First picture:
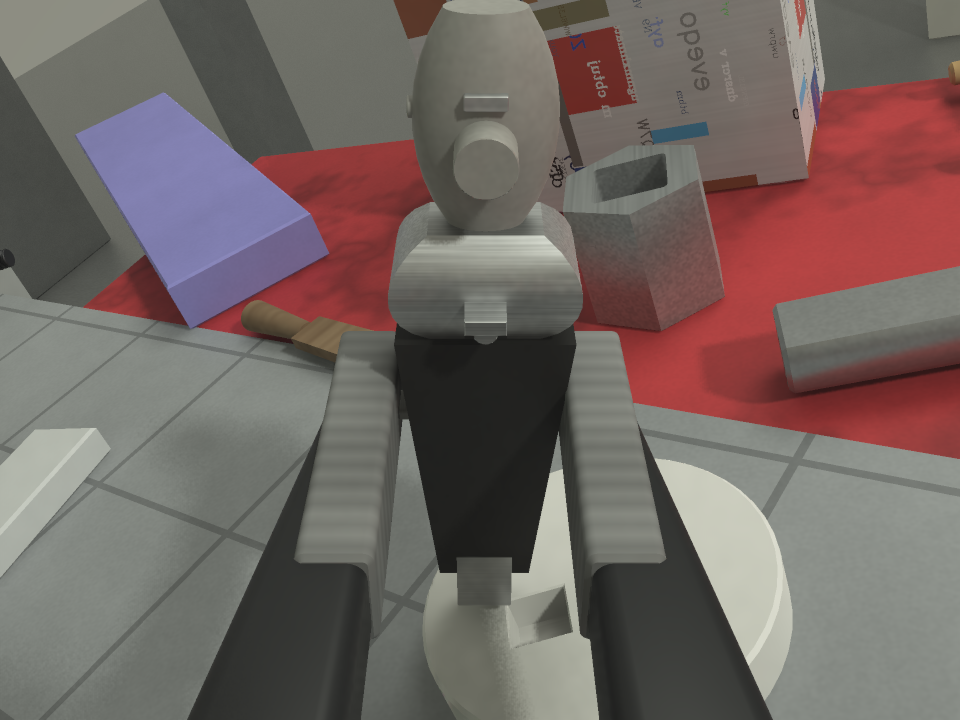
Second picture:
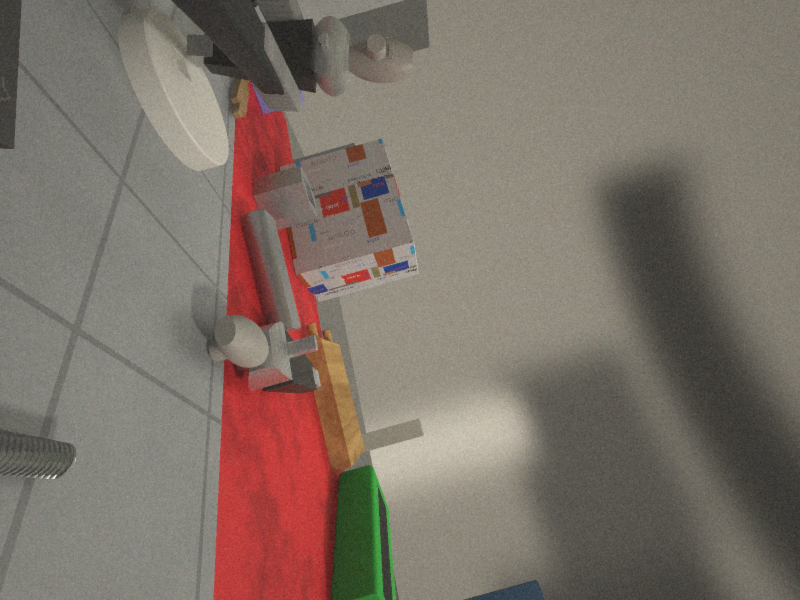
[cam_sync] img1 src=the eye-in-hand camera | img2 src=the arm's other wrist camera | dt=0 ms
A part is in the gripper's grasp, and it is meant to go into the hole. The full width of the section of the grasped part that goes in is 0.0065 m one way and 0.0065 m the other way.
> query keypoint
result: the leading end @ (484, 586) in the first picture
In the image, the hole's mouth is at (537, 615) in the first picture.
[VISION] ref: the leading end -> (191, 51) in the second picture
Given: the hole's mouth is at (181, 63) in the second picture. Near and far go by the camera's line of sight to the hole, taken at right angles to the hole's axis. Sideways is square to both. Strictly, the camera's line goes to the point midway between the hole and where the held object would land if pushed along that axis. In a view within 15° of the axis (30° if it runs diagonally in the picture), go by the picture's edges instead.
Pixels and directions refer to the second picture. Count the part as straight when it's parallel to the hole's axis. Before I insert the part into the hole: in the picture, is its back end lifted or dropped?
Dropped

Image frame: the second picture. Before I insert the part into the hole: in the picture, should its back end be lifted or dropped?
Lifted

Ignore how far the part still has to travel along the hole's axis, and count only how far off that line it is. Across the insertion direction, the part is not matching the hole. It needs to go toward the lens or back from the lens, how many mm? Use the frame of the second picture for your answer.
Toward the lens, 6.9 mm.

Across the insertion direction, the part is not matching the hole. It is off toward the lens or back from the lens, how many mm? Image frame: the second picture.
Back from the lens, 6.9 mm.

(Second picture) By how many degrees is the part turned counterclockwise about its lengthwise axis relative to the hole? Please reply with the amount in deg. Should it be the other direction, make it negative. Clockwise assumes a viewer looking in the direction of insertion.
-4

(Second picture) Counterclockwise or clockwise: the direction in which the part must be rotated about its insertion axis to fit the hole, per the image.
counterclockwise
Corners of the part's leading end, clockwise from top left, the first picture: (458, 567), (509, 567), (510, 606), (457, 606)
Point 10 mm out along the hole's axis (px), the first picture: (513, 560)
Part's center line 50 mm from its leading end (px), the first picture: (485, 226)
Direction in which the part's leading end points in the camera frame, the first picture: [0.00, 0.83, 0.56]
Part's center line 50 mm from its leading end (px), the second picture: (347, 58)
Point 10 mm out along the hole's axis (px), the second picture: (212, 55)
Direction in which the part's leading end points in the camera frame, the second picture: [-1.00, -0.05, 0.00]
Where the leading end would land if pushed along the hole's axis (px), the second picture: (183, 53)
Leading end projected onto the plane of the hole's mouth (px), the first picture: (490, 600)

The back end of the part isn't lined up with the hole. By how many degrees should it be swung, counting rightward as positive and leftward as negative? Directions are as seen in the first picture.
-18°
